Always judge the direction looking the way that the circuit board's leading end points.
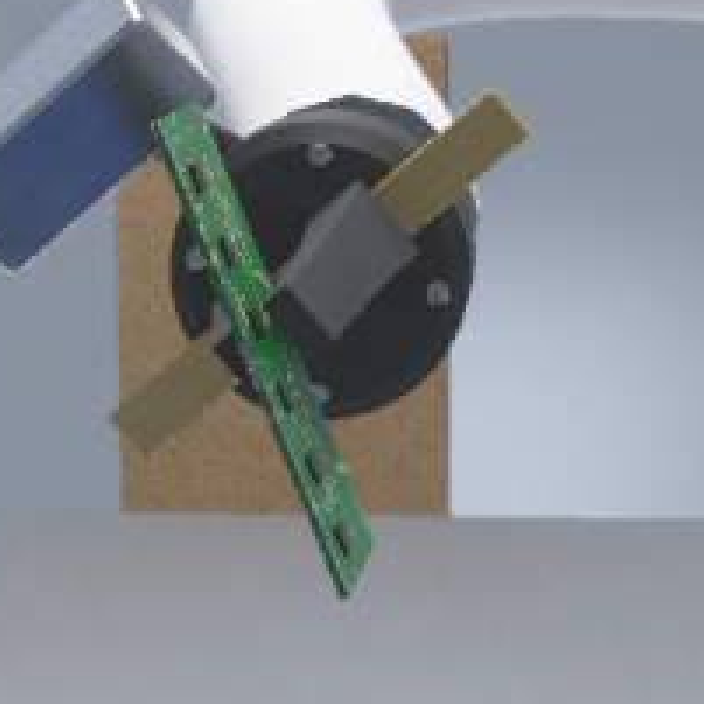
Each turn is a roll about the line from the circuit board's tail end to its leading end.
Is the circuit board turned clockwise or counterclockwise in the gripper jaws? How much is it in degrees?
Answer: 19° counterclockwise
